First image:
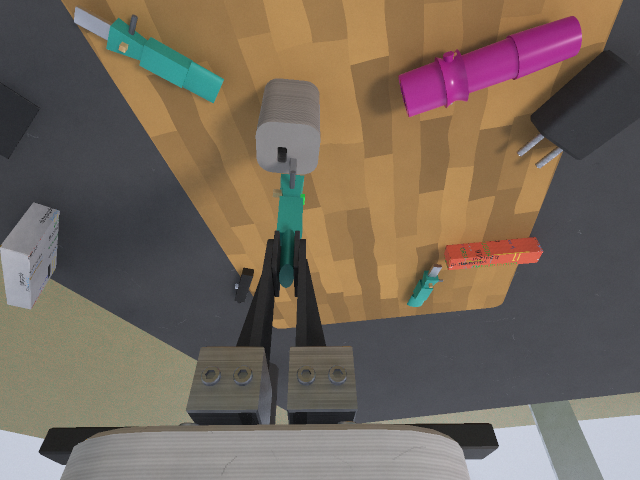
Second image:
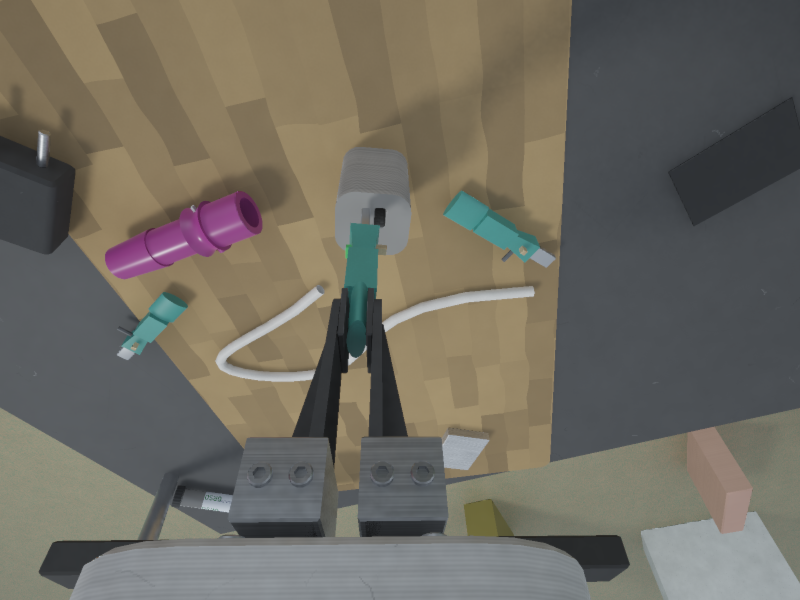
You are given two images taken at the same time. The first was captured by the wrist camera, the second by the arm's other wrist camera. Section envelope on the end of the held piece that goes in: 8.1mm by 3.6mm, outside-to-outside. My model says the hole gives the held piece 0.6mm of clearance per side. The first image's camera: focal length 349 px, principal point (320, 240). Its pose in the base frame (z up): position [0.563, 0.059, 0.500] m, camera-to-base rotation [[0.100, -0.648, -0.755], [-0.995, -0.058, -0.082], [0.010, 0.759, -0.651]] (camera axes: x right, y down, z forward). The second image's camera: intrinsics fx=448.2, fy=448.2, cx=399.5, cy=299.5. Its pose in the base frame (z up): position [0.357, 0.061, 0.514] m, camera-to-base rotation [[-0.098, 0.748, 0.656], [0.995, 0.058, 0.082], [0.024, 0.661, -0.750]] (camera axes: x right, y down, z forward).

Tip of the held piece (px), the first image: (293, 164)
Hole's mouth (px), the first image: (281, 155)
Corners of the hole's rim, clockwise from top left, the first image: (277, 147), (286, 148), (286, 163), (277, 162)
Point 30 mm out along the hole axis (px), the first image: (277, 195)
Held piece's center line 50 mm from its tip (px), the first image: (288, 238)
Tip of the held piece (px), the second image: (365, 216)
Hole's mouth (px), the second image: (379, 218)
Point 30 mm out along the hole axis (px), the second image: (379, 261)
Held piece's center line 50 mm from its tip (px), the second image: (359, 297)
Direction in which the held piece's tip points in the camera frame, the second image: [-0.02, -0.66, 0.75]
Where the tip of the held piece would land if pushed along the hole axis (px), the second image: (366, 212)
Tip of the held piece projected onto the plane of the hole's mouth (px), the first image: (293, 160)
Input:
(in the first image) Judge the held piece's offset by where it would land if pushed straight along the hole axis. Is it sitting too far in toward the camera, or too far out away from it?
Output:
Too far out away from it
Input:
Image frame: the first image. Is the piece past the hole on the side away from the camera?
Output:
Yes
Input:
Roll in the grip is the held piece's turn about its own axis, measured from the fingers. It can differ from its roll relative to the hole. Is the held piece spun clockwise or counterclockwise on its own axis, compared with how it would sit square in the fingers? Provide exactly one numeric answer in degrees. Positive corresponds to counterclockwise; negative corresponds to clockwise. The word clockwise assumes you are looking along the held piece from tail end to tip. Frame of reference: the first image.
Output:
-5.4
